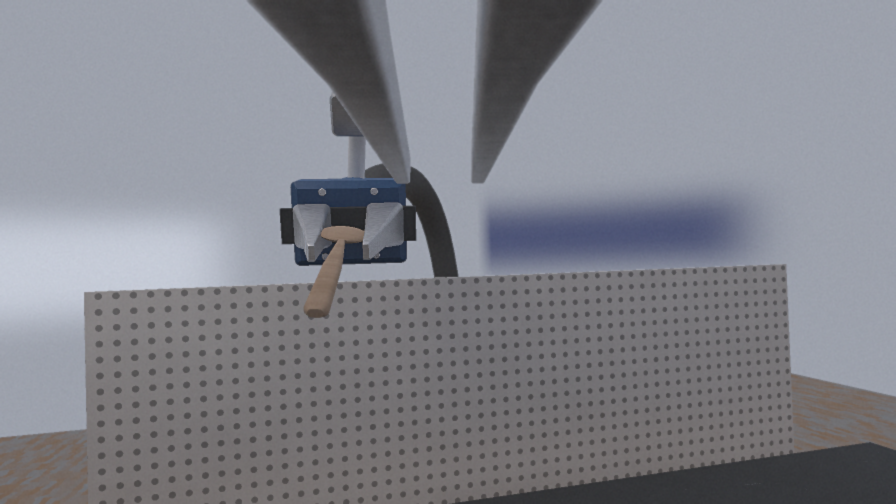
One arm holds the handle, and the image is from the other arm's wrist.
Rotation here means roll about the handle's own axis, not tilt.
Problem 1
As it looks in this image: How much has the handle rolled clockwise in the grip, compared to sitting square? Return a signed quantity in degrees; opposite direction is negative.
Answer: 6
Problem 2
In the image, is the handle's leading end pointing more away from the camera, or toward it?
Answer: Toward
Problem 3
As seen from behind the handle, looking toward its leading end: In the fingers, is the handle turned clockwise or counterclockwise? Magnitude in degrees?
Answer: 6° counterclockwise
